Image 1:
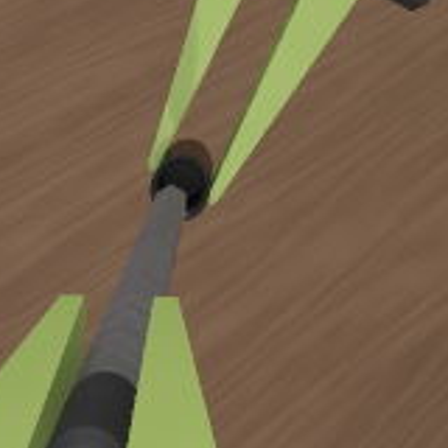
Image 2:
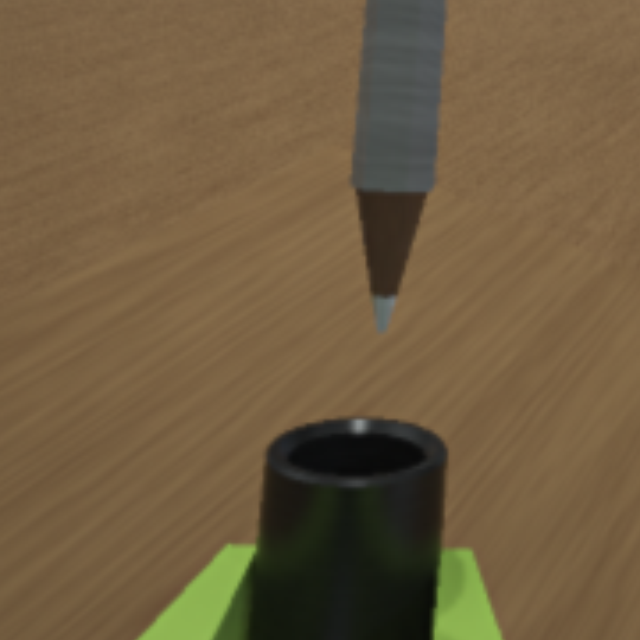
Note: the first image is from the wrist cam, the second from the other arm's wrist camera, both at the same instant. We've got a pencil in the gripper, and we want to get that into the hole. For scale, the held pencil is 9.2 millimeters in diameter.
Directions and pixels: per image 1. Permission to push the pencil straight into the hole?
Yes. It's lined up and straight, so slide it straight in.
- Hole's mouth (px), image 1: [180, 188]
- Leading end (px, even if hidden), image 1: [174, 191]
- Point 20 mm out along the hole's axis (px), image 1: [176, 202]
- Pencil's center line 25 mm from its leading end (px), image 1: [168, 211]
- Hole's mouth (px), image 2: [358, 445]
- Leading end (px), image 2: [381, 331]
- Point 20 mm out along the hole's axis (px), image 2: [374, 244]
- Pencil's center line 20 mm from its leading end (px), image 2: [395, 138]
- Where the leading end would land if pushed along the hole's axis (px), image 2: [372, 448]
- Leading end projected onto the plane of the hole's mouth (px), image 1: [176, 184]

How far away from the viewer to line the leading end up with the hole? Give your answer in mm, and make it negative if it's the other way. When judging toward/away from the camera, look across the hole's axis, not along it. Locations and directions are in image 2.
0.7

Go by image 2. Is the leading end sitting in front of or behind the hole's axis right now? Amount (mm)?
0.7 mm in front
